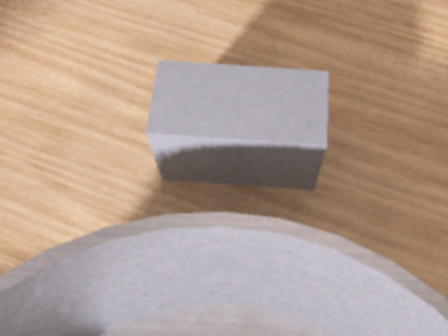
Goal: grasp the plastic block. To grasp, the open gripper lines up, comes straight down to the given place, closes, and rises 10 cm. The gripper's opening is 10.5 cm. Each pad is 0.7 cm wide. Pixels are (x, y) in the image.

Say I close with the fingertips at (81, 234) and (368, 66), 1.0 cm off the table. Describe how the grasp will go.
It's held firmly, and lifts cleanly.
